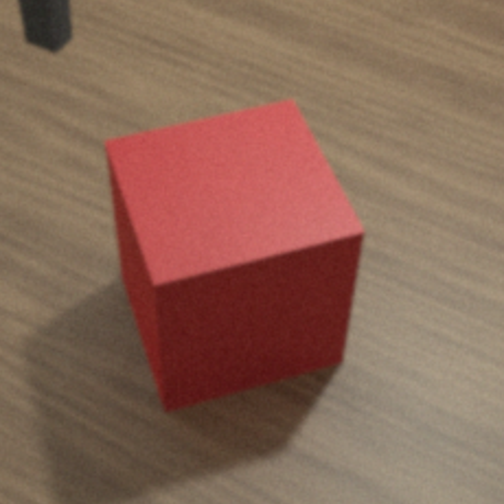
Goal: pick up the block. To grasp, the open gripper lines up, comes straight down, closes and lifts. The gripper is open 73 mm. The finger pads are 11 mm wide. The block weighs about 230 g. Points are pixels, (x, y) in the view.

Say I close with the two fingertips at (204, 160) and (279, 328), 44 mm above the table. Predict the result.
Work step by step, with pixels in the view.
Way in: clear.
The fingers overlap it by 25 mm from their tips.
Width at the pads: 58 mm
Once gripped, the pads press on it head-on.
Weight: about 230 g
Center of mass: (228, 256), 3 mm horizontally from the middle of where it's gripped
The pads can hold that.
Answer: It's held firmly, and lifts cleanly.
